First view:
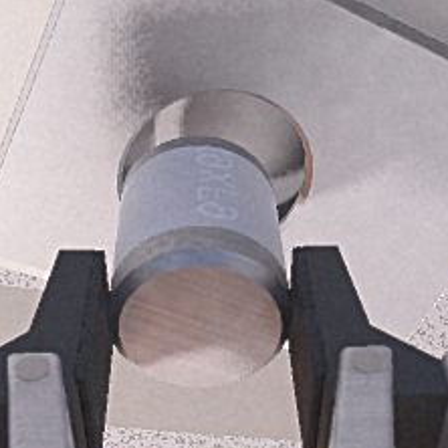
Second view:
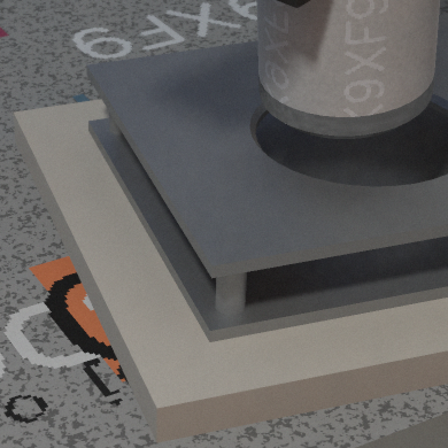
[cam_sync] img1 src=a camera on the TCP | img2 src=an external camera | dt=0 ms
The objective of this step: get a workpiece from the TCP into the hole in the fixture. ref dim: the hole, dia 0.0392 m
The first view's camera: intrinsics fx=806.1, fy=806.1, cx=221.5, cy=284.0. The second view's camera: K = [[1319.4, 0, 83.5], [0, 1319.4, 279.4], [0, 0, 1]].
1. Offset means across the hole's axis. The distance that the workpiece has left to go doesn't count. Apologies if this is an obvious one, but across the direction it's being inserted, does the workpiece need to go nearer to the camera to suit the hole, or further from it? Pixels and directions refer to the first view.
further
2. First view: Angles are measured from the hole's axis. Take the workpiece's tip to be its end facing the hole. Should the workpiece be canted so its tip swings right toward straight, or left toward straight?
Left
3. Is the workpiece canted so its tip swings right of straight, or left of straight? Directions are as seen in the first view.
Right
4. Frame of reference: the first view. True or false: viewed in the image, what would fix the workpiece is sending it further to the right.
True
